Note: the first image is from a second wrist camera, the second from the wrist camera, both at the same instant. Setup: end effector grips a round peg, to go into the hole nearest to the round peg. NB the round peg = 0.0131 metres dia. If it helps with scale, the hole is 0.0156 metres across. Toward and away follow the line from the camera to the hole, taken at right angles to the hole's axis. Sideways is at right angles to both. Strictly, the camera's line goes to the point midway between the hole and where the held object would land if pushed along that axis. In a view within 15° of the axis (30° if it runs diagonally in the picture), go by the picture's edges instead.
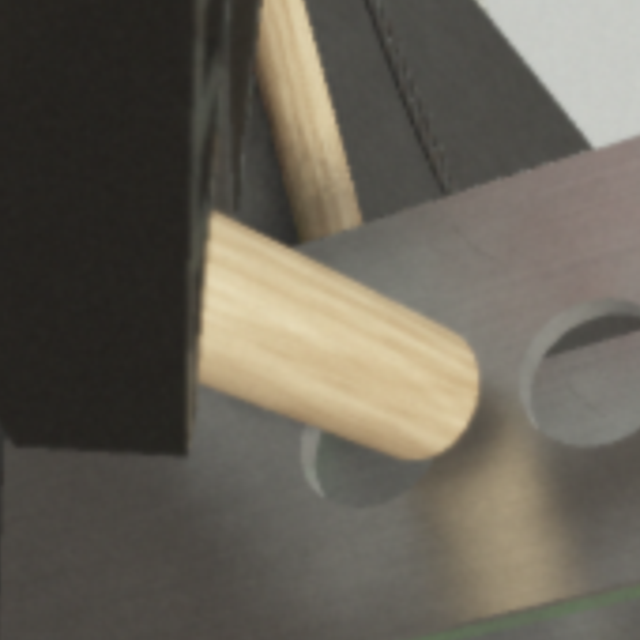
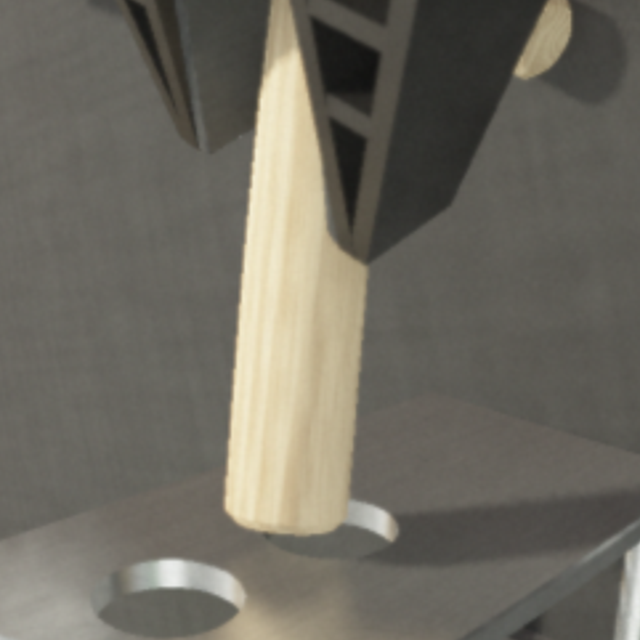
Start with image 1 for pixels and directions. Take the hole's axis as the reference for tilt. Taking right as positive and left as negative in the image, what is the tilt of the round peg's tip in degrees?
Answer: 14°

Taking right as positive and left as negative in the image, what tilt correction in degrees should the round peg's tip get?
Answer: -14°

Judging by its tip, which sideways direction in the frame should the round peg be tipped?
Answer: Left

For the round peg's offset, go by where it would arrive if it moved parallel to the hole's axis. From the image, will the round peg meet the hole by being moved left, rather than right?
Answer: Yes

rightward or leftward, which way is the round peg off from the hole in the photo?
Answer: rightward
